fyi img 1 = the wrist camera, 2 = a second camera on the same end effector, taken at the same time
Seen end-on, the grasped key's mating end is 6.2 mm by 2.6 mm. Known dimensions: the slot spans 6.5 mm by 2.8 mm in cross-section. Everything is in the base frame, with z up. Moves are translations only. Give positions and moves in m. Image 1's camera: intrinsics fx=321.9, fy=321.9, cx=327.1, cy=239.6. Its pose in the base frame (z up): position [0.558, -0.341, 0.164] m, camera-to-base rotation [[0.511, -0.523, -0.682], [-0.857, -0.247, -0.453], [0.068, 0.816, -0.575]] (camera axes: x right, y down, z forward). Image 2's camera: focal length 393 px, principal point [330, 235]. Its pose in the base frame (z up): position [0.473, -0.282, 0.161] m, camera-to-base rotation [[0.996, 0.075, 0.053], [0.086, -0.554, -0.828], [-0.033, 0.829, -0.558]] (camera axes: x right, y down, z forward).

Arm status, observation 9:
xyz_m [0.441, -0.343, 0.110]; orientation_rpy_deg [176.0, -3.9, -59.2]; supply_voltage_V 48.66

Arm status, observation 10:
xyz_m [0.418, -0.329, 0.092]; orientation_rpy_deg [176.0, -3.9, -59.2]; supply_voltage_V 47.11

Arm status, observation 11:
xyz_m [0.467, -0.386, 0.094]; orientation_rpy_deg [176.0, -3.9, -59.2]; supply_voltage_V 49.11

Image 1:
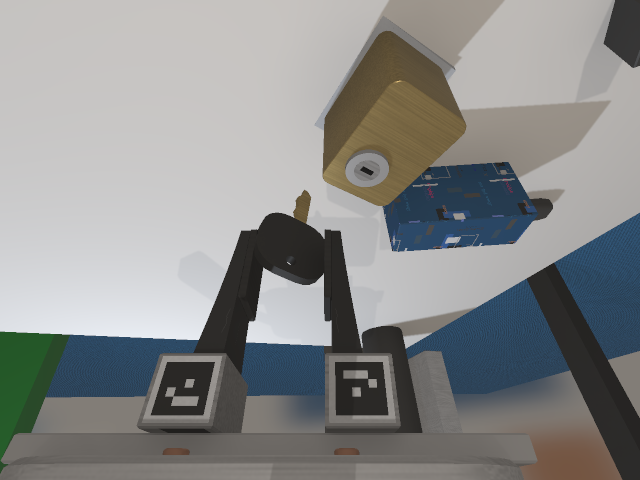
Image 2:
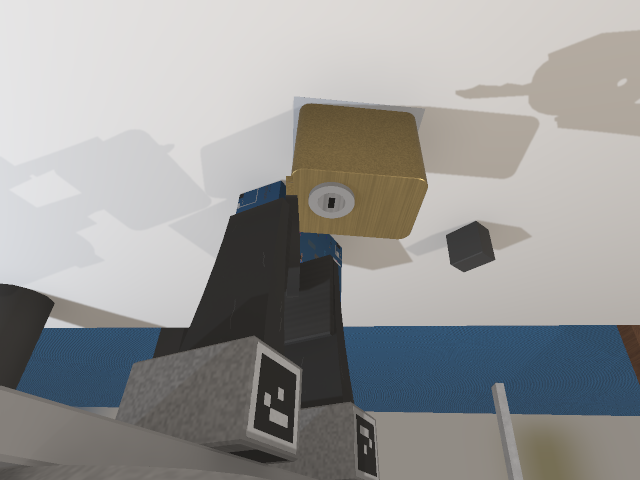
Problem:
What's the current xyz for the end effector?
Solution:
[0.467, -0.386, 0.094]
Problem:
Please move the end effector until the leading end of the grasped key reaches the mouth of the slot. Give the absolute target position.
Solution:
[0.485, -0.410, 0.085]
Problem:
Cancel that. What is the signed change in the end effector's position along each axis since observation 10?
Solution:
[0.049, -0.057, 0.002]
